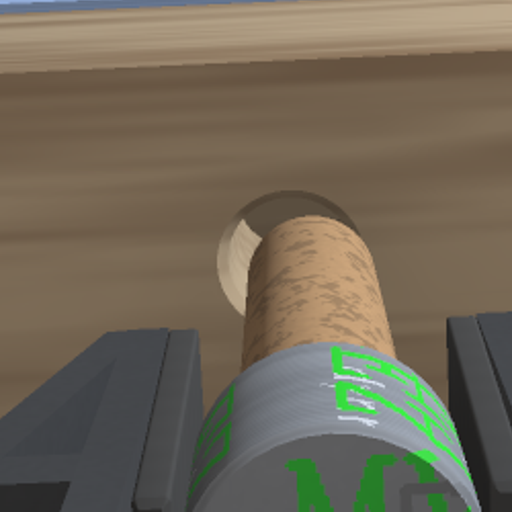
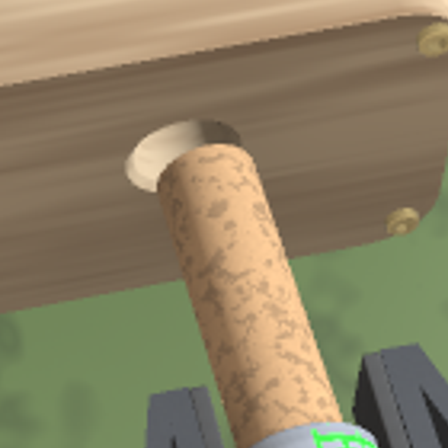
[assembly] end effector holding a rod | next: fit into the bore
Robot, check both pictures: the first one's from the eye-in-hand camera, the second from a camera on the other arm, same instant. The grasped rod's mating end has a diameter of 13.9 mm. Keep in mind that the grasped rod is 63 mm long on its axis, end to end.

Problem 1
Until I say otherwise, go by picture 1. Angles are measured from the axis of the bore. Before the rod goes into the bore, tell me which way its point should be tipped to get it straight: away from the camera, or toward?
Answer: Toward

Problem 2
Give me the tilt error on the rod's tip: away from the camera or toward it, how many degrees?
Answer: Away from the camera, 3°

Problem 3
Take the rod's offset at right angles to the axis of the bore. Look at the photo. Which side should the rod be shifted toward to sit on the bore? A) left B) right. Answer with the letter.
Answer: A

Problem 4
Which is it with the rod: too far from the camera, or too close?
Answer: Too far from the camera, 0.7 mm.

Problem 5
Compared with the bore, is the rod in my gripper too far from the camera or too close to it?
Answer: It's too far from the camera.

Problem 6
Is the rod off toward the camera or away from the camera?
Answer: away from the camera
